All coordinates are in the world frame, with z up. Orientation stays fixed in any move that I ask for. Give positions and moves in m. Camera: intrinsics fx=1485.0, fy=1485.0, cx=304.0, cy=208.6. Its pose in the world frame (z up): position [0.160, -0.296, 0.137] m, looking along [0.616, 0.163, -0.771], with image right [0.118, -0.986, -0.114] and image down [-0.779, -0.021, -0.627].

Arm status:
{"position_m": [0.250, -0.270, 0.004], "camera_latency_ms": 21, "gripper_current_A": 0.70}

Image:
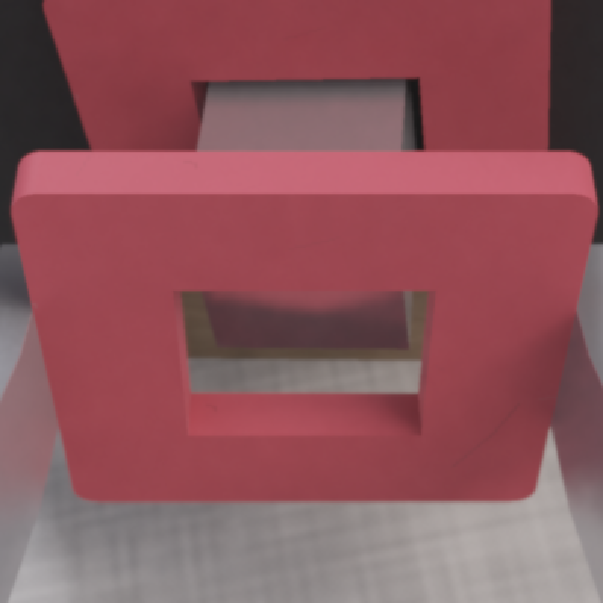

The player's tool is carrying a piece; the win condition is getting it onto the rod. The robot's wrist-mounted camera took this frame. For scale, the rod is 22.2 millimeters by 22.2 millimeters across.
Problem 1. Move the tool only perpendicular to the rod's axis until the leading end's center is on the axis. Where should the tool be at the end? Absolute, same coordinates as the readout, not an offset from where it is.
[0.250, -0.269, 0.003]
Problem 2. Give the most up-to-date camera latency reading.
21 ms
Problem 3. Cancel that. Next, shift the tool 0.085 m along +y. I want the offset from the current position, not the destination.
[0.000, 0.085, 0.000]
